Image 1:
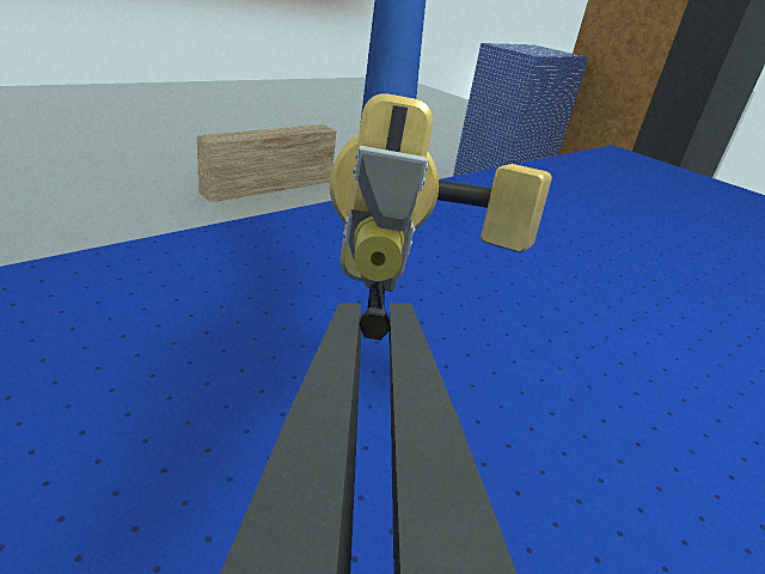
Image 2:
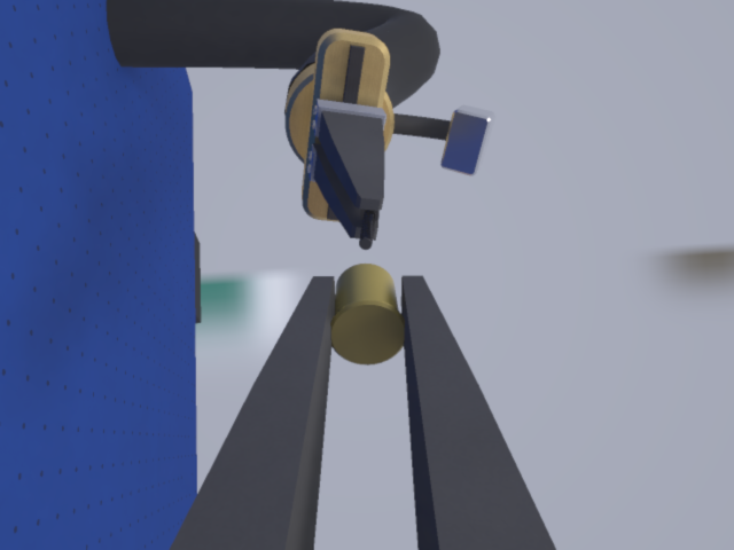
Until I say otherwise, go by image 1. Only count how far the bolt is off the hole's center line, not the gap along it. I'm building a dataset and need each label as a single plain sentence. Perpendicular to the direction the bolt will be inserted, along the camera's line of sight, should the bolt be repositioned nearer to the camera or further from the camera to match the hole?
It should be repositioned further from the camera.
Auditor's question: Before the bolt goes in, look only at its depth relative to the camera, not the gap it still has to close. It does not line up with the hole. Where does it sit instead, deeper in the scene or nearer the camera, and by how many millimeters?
Nearer the camera, 1 mm
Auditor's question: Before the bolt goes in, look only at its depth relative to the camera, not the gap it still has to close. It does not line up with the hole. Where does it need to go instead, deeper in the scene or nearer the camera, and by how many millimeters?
Deeper in the scene, 1 mm
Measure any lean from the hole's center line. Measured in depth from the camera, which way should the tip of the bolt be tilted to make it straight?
Toward the camera
